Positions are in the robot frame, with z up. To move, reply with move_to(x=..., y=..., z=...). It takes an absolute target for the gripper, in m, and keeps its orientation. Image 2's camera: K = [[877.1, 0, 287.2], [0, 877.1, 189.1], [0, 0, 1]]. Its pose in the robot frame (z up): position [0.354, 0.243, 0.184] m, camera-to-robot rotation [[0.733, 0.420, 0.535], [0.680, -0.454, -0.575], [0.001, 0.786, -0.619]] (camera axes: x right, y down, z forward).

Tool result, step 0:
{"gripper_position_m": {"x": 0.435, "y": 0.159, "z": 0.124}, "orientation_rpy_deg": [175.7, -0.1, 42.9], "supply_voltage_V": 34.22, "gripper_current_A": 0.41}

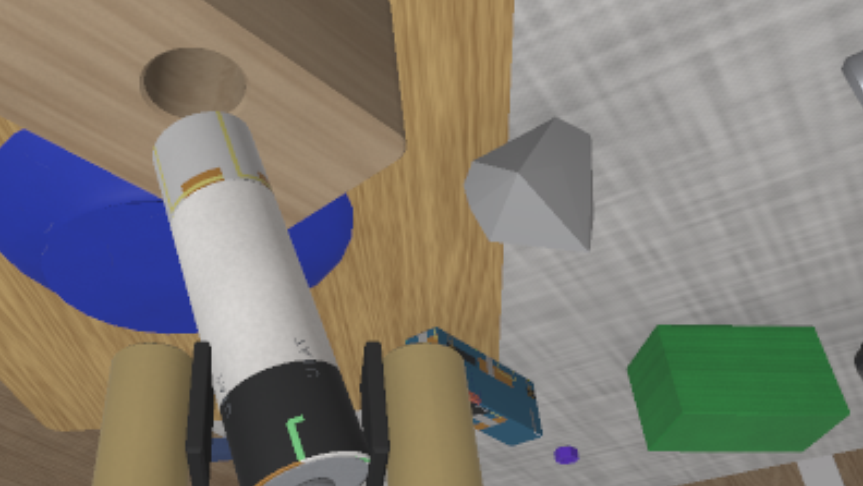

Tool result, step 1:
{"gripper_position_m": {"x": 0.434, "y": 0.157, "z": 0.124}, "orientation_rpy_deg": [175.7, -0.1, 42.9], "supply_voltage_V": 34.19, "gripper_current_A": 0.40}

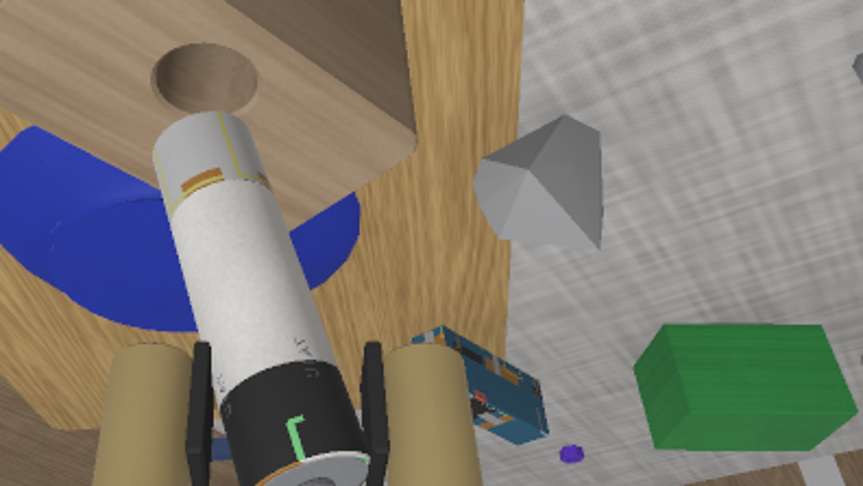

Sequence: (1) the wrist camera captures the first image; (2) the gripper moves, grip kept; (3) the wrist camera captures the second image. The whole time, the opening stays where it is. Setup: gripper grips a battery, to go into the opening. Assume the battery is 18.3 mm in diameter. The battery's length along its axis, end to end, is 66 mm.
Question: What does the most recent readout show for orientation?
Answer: [175.7, -0.1, 42.9]

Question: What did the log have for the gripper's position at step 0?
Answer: {"x": 0.435, "y": 0.159, "z": 0.124}

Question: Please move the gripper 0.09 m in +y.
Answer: move_to(x=0.434, y=0.247, z=0.124)
